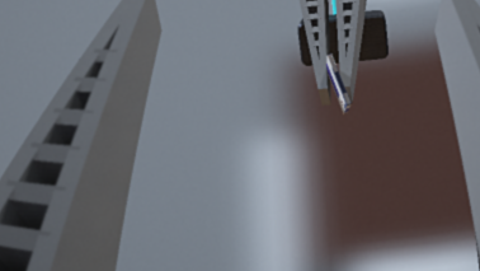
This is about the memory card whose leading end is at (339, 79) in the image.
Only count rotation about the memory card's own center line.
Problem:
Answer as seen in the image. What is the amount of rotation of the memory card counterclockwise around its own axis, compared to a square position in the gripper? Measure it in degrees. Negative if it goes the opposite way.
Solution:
+17
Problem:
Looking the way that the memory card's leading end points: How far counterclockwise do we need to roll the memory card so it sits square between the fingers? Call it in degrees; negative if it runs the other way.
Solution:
+17
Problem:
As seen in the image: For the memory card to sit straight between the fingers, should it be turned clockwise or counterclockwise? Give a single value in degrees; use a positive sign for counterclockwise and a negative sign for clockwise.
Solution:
-17
